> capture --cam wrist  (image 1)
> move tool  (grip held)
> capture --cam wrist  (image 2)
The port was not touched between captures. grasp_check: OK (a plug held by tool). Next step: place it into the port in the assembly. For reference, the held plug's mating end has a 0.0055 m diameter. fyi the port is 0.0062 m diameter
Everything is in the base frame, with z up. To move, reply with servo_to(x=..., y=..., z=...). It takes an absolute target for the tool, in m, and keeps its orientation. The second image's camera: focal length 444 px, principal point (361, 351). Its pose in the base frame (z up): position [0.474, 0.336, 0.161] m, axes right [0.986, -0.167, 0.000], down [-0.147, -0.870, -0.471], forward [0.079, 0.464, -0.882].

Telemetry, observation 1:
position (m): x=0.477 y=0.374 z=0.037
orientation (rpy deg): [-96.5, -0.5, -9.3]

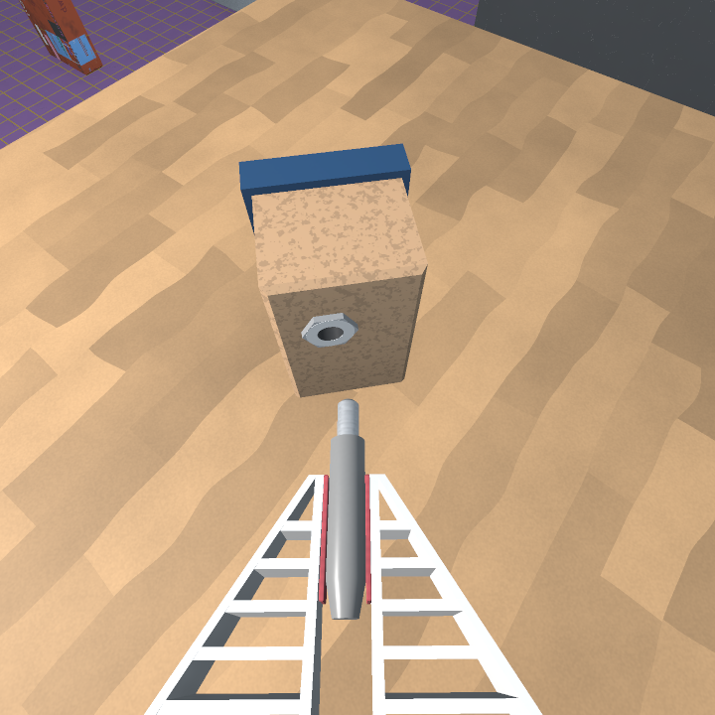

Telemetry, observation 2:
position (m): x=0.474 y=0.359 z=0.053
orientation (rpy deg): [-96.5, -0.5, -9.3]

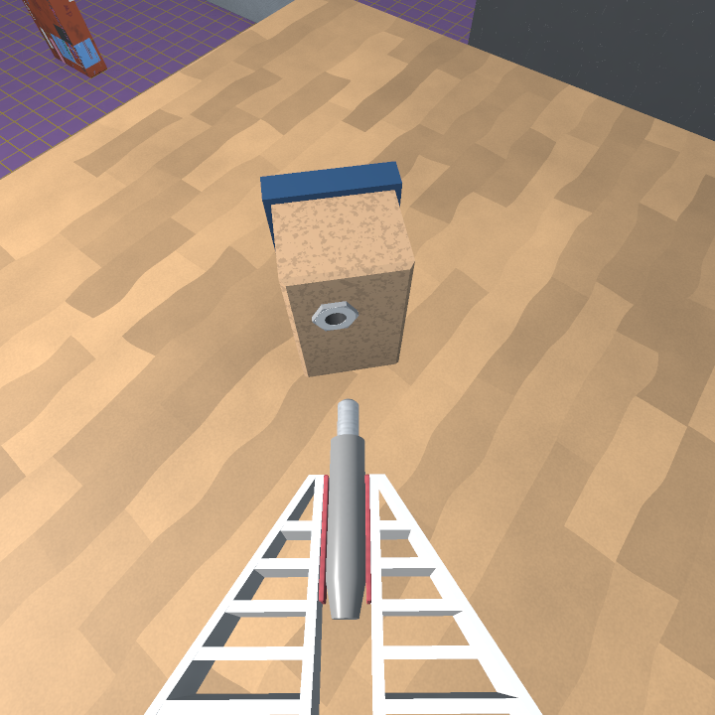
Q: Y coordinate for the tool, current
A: 0.359 m

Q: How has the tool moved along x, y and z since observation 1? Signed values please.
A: x=-0.003 y=-0.015 z=0.016

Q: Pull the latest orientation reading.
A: [-96.5, -0.5, -9.3]

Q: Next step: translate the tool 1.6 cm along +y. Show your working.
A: Now at x=0.474 y=0.359 z=0.053
Move by x=0.000 y=0.016 z=0.000
x: 0.474 + 0.000 = 0.474
y: 0.359 + 0.016 = 0.375
z: 0.053 + 0.000 = 0.053
Answer: servo_to(x=0.474, y=0.375, z=0.053)
